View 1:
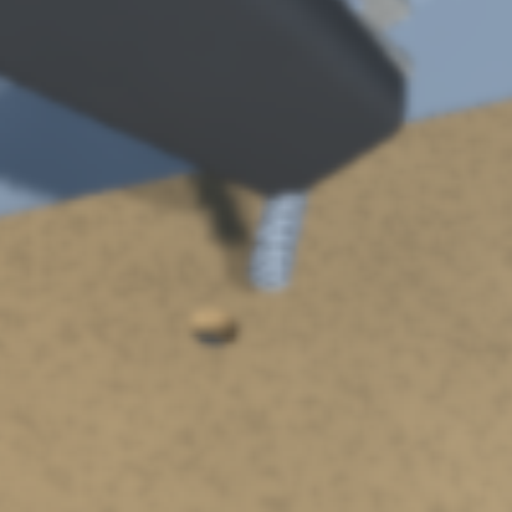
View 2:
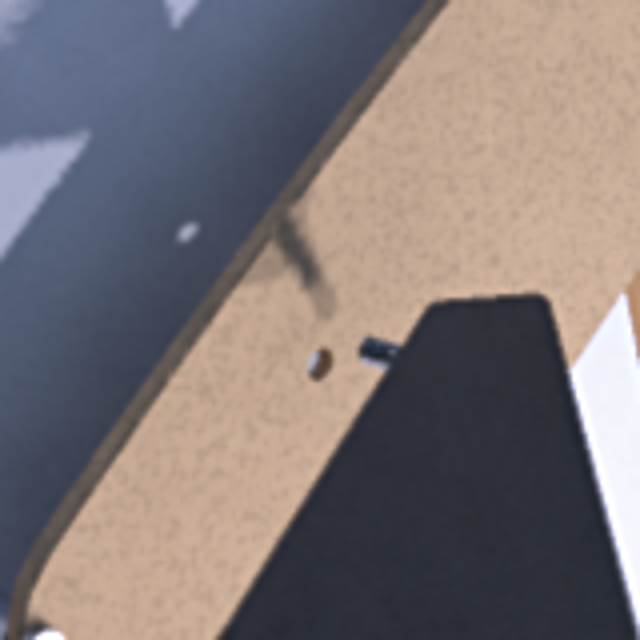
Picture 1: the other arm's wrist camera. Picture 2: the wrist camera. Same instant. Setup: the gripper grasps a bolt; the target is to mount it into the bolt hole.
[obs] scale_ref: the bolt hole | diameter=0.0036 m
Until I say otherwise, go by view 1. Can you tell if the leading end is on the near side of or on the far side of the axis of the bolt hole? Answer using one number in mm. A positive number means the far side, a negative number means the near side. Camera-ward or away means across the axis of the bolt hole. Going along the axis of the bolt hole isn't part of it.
1.8

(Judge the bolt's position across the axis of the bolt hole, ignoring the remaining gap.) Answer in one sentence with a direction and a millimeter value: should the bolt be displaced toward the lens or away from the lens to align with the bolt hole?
It should be displaced 1.8 mm toward the lens.

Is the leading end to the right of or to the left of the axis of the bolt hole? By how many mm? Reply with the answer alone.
3.0 mm right

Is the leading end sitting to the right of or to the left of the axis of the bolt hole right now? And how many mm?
3.0 mm right
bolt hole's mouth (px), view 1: (213, 327)
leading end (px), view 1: (268, 277)
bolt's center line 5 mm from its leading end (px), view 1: (280, 221)
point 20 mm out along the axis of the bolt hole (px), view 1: (260, 114)
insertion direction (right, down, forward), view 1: [-0.02, 0.68, 0.73]
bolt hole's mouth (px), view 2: (320, 364)
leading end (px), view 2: (367, 349)
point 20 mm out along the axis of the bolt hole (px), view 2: (457, 424)
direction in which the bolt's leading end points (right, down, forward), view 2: [-0.77, -0.25, 0.58]
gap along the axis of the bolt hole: 4.1 mm
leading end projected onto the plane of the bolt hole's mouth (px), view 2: (340, 338)
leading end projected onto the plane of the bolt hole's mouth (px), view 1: (258, 319)
